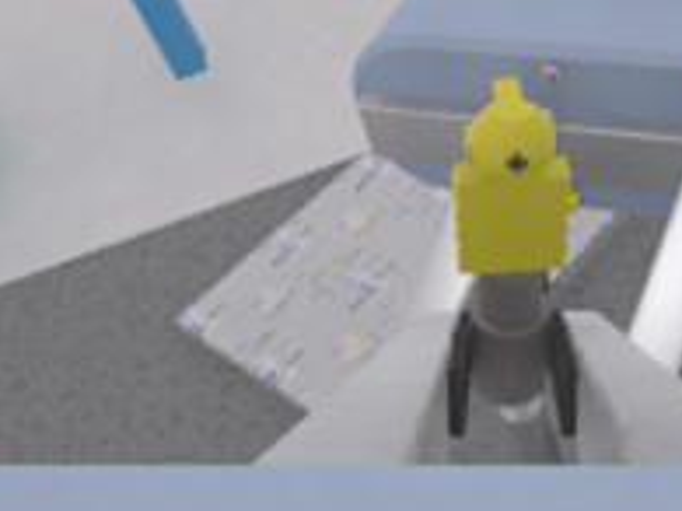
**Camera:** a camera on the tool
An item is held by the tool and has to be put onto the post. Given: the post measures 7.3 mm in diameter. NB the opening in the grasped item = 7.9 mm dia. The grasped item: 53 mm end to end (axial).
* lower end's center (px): (510, 378)
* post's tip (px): (517, 397)
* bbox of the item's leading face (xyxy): [472, 349, 547, 408]
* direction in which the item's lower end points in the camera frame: [0.00, 0.70, 0.71]
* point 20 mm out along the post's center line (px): (486, 319)
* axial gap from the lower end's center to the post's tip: 5.3 mm
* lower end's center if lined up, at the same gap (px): (509, 378)
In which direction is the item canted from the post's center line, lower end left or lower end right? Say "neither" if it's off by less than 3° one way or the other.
left
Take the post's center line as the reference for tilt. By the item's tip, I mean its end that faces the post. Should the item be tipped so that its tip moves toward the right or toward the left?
Its tip should move toward the right.
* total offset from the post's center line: 0.1 mm
